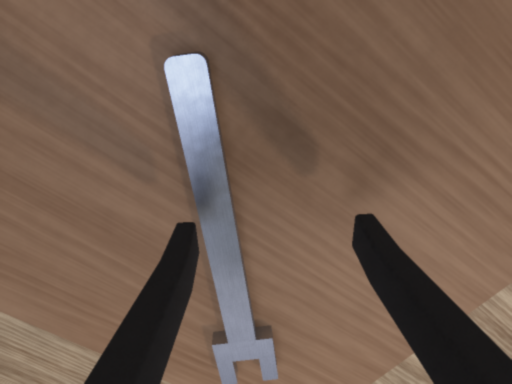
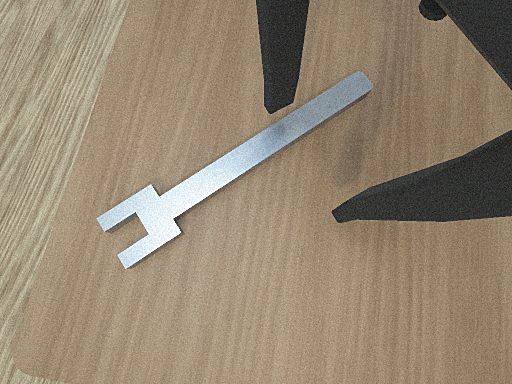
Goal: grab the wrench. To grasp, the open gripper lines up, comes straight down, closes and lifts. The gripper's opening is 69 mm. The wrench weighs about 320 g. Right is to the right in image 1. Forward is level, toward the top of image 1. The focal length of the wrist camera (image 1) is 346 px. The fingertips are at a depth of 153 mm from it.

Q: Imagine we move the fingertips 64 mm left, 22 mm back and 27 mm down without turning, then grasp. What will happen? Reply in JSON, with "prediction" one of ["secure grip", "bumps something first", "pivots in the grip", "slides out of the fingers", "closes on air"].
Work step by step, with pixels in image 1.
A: Open fingertips: (86, 245) and (216, 239)
Their height above the table: 5 mm
Way in: a finger hits the wrench at (228, 230).
Answer: {"prediction": "bumps something first"}
